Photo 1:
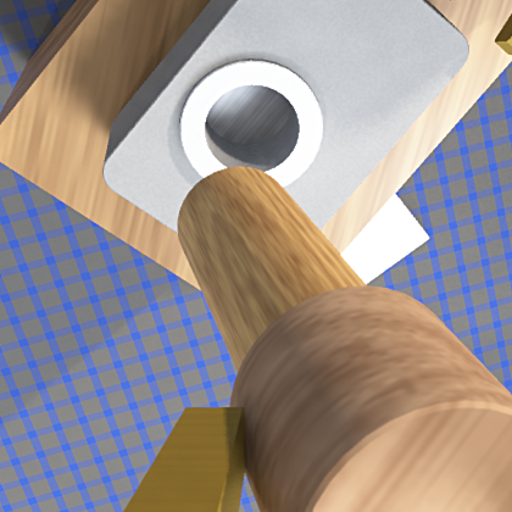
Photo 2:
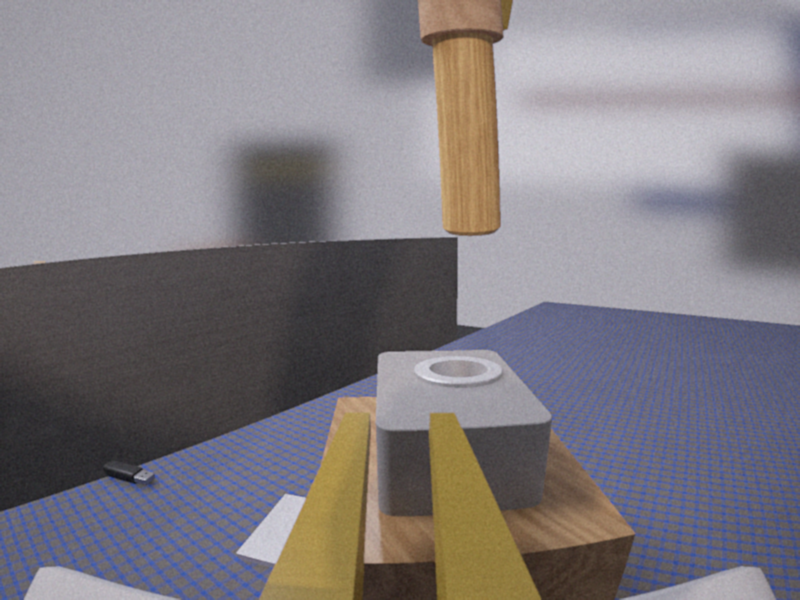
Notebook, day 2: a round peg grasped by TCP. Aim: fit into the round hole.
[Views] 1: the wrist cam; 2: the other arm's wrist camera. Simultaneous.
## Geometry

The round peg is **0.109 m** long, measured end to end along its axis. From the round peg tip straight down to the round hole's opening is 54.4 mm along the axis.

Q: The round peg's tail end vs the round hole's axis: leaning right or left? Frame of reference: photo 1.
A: Right
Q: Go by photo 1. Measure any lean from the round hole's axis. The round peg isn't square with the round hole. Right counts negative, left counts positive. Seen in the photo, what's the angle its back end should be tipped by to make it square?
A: 9°
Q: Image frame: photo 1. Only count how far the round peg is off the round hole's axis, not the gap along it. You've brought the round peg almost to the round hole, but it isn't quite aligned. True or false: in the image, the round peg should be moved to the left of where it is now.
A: False
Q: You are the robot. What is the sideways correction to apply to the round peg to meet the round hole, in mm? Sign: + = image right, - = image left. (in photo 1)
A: +6.8 mm
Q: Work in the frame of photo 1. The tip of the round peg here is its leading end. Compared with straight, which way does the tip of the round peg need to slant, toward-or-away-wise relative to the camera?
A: Toward the camera
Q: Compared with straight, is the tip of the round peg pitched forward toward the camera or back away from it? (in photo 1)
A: The tip is pitched back away from the camera.
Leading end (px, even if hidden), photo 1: [234, 219]
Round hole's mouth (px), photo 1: [252, 129]
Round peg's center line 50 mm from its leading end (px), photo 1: [297, 318]
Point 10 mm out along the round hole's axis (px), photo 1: [255, 143]
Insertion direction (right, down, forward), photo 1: [-0.19, -0.34, 0.92]
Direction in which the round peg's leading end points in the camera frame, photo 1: [-0.34, -0.24, 0.91]
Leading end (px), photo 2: [471, 231]
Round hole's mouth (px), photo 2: [458, 368]
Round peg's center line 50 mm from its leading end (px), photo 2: [466, 104]
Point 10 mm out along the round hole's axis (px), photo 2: [459, 344]
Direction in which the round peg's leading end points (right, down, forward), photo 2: [0.06, 0.94, 0.32]
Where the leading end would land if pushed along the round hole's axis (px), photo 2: [469, 364]
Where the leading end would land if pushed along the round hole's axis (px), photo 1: [224, 130]
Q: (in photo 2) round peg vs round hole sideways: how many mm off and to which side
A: 4.5 mm, right
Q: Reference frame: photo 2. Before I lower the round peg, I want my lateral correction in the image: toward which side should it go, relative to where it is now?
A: The left.
